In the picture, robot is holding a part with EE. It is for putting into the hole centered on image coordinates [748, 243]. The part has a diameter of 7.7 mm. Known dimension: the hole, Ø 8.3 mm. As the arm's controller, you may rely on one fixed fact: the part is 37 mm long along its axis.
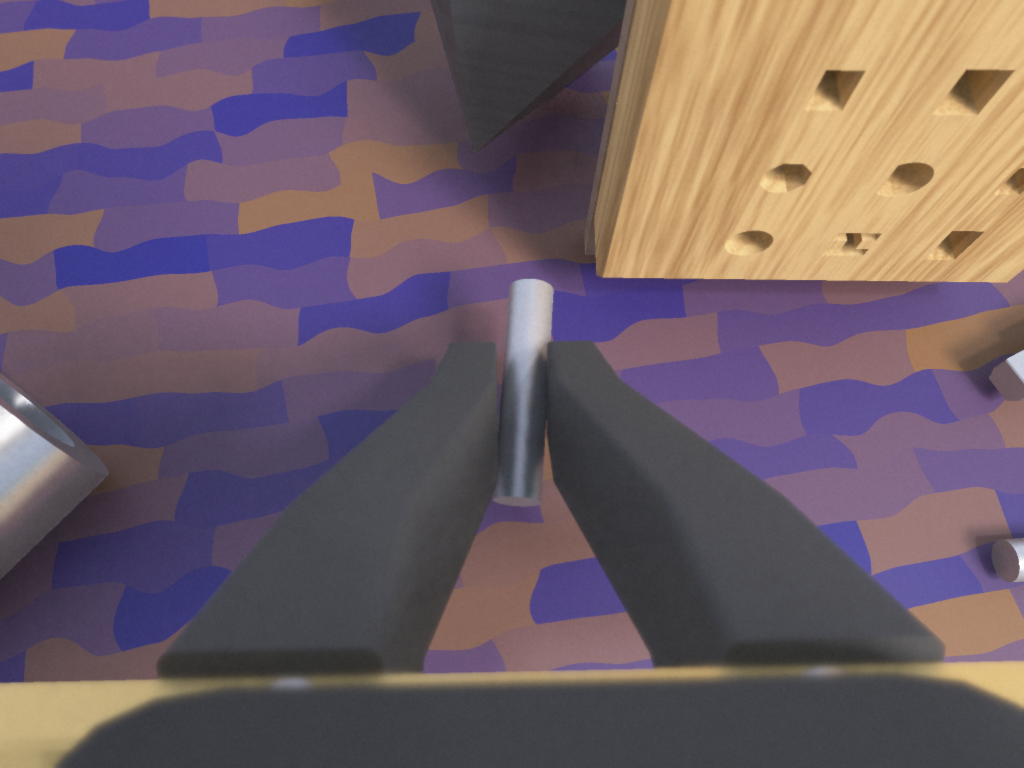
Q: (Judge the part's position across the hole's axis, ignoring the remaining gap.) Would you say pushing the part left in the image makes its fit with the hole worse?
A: Yes
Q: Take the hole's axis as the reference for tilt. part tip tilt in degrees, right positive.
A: 4
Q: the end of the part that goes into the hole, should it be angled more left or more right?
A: left
